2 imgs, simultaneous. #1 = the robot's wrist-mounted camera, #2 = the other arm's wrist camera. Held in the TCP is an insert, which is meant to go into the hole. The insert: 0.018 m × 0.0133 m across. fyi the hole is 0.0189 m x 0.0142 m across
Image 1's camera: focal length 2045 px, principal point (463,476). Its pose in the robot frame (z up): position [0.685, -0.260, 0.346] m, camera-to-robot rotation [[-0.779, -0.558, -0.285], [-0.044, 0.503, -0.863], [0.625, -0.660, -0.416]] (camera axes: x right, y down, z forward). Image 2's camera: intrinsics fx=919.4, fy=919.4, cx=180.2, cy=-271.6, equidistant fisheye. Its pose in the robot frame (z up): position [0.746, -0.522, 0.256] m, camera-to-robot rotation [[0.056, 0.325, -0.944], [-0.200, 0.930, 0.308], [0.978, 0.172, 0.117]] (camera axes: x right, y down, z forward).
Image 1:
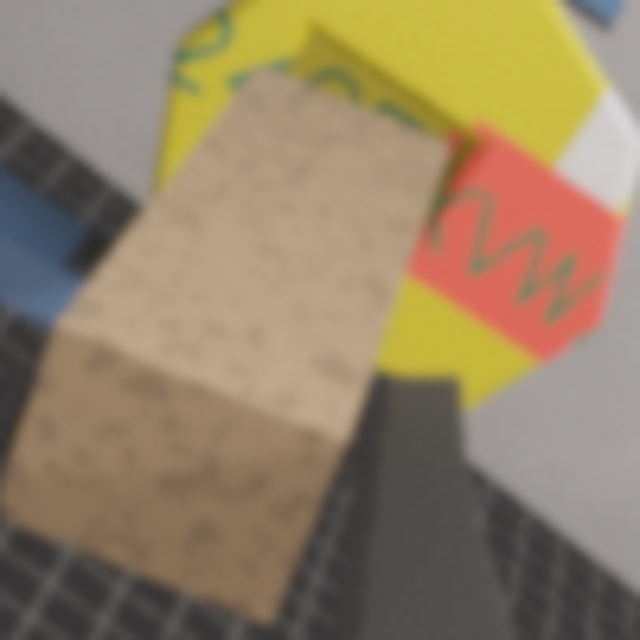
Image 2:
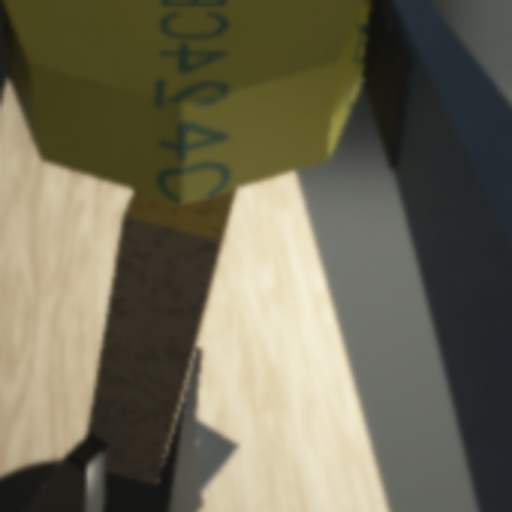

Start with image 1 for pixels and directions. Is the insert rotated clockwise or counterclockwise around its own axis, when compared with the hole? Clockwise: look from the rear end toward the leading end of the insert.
Counterclockwise
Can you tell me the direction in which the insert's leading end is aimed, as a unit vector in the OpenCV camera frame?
[0.09, -0.41, 0.91]
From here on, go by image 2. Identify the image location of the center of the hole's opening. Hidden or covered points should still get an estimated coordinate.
(192,109)
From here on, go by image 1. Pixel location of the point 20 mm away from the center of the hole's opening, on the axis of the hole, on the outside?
(348,191)
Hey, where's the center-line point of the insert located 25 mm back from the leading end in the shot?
(280,263)
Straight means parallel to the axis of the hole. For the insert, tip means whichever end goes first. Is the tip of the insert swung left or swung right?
It's swung right.
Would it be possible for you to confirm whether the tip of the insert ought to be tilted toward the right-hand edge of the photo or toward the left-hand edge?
It ought to be tilted toward the left-hand edge.
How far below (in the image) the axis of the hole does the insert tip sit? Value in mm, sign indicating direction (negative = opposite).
-0.3
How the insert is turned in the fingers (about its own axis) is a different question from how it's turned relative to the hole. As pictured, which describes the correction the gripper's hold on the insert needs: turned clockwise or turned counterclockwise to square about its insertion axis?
It needs to be turned counterclockwise.
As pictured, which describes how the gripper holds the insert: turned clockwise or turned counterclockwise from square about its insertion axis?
It's held turned clockwise from square.
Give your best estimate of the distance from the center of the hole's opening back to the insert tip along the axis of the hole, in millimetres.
12.7 mm
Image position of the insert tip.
(328,172)
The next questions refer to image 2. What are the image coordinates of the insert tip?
(187,186)
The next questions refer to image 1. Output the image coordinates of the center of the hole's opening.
(353,152)
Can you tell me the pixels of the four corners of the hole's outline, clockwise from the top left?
(310,31), (478,146), (394,268), (228,158)
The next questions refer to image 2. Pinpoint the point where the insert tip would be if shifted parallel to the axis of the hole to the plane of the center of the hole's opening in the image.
(186,117)
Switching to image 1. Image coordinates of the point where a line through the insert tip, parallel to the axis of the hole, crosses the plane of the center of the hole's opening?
(332,149)
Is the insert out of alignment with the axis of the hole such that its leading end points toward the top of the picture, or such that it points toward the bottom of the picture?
Up
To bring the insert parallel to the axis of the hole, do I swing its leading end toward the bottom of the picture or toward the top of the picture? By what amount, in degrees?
Down, 6°
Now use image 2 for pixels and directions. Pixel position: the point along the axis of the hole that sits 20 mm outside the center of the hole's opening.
(193,214)
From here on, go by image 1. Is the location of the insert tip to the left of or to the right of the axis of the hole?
Left
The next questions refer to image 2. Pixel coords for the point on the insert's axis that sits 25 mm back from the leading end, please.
(162,302)
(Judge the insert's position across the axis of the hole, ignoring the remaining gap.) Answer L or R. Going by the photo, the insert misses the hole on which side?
L
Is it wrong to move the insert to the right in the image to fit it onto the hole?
No
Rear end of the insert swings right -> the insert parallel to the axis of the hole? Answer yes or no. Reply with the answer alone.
Yes
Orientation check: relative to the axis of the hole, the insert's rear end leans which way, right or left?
Left
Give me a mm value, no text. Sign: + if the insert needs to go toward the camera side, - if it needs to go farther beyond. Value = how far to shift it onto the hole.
-1.8
